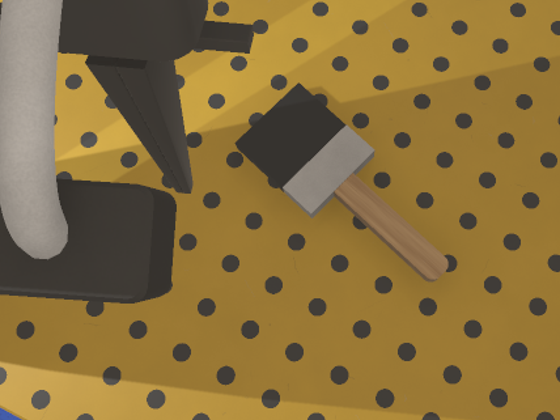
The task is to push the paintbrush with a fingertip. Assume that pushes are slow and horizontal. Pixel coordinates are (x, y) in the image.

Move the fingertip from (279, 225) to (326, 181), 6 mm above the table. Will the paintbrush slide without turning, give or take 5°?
Yes.
